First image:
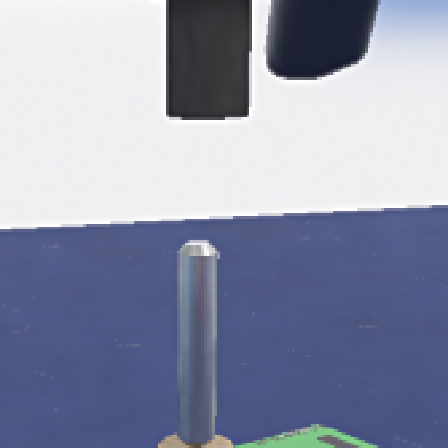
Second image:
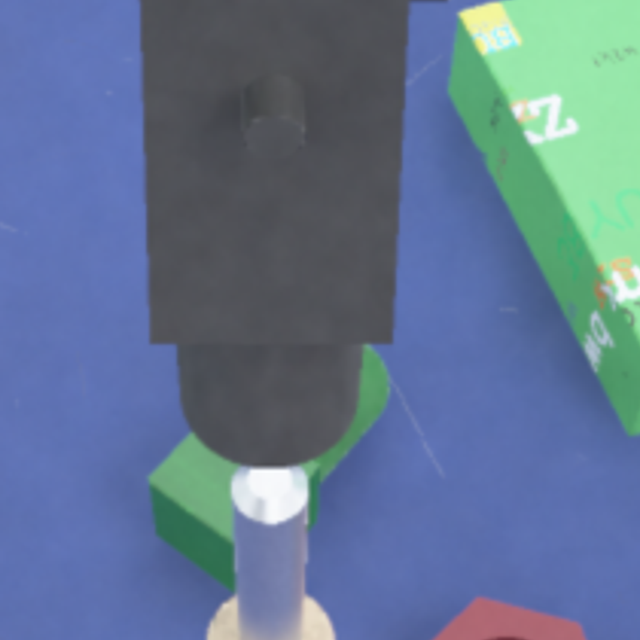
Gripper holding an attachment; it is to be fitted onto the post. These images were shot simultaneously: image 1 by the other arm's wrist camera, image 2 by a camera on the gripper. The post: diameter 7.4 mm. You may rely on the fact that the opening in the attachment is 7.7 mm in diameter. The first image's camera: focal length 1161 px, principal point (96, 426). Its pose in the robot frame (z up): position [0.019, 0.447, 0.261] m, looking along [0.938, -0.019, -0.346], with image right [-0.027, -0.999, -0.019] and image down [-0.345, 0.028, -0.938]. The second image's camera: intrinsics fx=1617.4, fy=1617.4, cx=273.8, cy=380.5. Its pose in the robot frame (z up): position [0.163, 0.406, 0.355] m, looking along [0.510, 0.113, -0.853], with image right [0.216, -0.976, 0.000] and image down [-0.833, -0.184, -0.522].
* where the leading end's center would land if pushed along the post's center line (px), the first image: (206, 247)
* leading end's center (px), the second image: (269, 393)
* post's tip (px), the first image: (198, 243)
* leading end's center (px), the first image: (207, 116)
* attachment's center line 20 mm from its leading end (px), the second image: (270, 244)
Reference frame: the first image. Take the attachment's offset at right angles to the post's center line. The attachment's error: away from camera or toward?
Toward the camera.
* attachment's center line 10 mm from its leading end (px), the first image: (208, 57)
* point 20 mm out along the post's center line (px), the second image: (269, 369)
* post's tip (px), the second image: (269, 479)
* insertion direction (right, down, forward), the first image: [0.02, 0.94, 0.35]
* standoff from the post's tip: 23.4 mm
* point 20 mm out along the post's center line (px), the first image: (199, 134)
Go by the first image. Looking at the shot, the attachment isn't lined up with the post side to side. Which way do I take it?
Left
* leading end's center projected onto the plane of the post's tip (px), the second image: (270, 521)
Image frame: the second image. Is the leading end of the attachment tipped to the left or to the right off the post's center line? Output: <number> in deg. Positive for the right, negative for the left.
0
